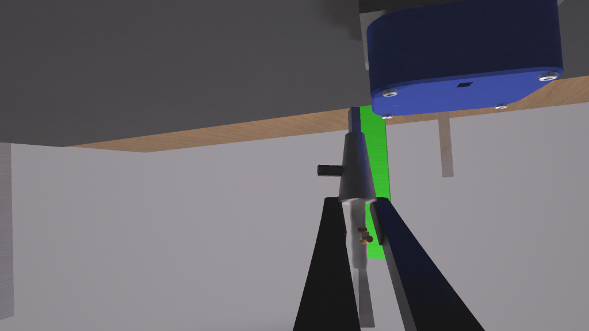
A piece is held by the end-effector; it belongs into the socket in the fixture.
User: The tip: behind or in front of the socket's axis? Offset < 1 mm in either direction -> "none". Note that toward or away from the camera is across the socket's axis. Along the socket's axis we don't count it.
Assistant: Behind
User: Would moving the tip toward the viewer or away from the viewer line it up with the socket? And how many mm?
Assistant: 10 mm toward
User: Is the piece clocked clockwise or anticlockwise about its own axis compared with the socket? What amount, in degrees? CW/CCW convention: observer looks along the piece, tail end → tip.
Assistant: Can't tell exactly from this view: somewhere between 45° clockwise and 10° clockwise. A closer look or another angle would help.
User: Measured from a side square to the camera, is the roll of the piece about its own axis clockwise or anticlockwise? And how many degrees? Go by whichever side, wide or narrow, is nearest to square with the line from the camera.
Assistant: Can't tell exactly from this view: somewhere between 47° clockwise and 11° clockwise. I'd look again from closer, or from another side.
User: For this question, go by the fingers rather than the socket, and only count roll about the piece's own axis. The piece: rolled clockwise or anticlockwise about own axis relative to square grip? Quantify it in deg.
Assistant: Can't tell exactly from this view: probably between 17° clockwise and 18° anticlockwise. A closer look or another angle would help.
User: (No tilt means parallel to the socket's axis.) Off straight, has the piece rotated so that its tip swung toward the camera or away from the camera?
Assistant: Away from the camera
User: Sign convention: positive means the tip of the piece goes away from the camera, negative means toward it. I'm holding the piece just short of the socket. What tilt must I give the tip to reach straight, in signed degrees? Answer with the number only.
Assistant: -11
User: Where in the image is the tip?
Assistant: (353, 109)
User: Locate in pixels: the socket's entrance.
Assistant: (464, 84)
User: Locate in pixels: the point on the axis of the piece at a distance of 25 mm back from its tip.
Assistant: (356, 183)
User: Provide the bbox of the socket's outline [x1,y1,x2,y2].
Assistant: [456, 81, 473, 87]
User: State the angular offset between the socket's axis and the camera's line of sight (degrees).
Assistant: 78
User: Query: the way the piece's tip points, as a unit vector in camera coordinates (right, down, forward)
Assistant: [0.00, -0.97, 0.24]
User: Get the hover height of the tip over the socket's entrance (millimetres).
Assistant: 2
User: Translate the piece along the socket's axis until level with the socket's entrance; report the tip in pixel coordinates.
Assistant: (353, 104)
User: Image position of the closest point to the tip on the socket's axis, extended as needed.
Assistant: (465, 90)
